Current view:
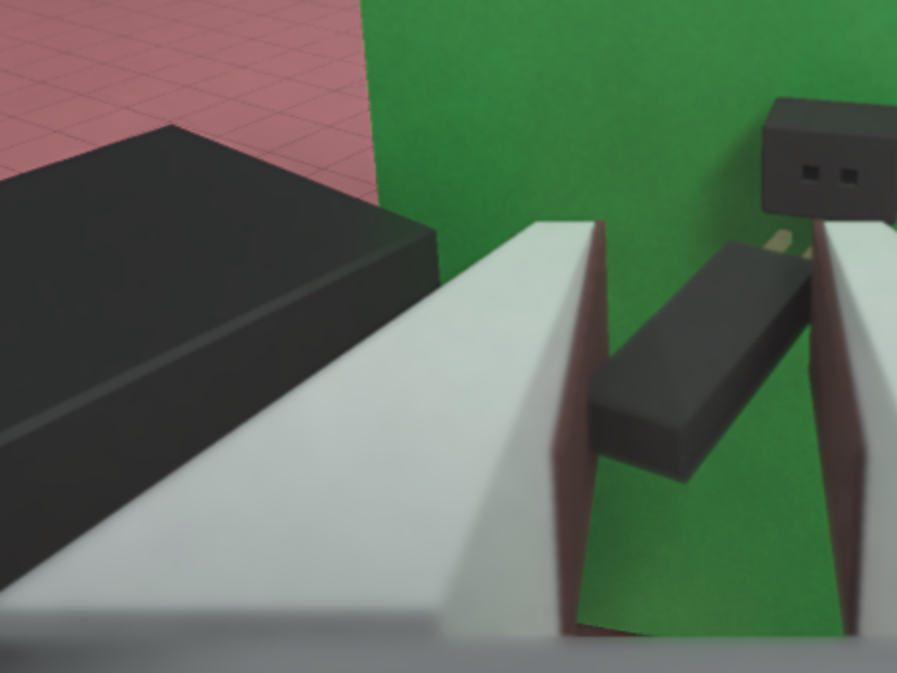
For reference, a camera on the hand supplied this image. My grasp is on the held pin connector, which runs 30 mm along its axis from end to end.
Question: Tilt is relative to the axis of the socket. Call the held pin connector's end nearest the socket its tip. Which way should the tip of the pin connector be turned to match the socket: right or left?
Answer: Left

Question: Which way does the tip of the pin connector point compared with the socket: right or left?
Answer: Right

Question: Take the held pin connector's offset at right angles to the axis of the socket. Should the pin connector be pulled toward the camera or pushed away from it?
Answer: pulled

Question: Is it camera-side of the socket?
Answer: No.

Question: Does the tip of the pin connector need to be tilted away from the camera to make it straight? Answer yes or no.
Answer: yes
